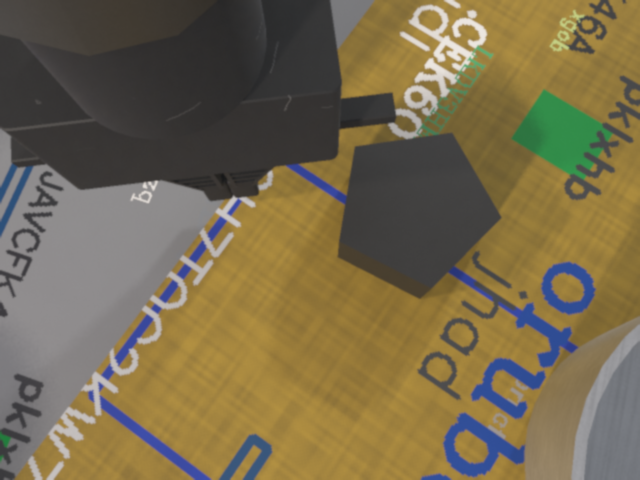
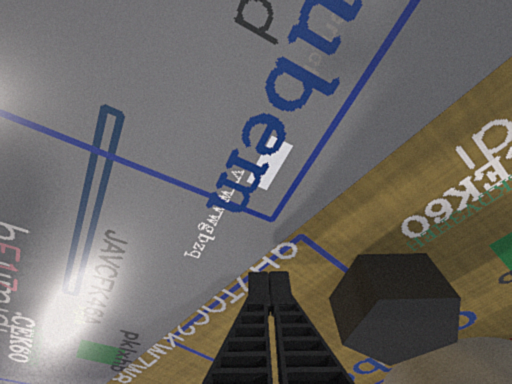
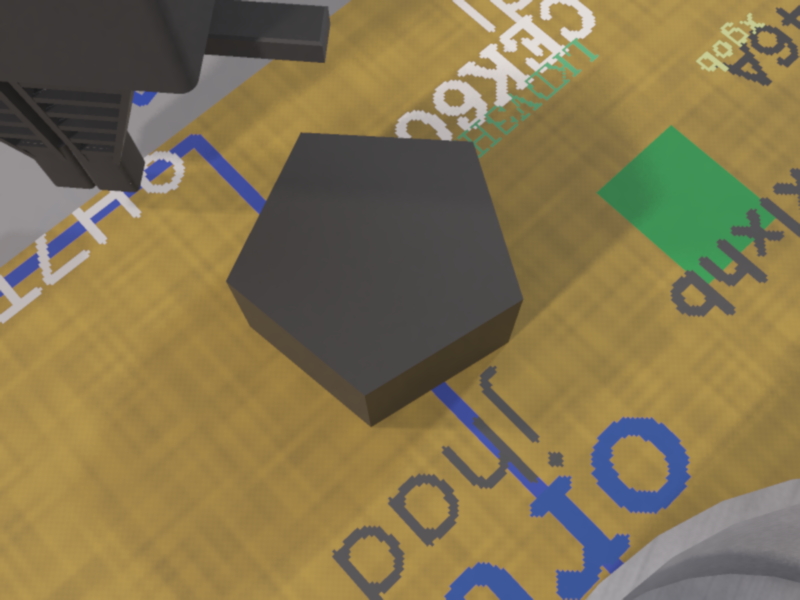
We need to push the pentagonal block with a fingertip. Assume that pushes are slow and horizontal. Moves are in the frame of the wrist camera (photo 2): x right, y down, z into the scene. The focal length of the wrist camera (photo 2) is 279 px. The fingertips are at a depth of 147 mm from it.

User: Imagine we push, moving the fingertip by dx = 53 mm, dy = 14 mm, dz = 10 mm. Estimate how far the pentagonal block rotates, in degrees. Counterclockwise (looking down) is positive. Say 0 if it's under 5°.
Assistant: 0

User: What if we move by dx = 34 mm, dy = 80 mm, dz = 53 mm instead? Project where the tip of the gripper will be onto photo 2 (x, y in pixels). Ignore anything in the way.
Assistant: (312, 365)

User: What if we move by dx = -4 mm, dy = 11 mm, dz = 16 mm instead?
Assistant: (259, 286)

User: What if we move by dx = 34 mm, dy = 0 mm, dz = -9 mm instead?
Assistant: (337, 282)

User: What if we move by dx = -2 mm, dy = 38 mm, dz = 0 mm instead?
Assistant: (263, 348)
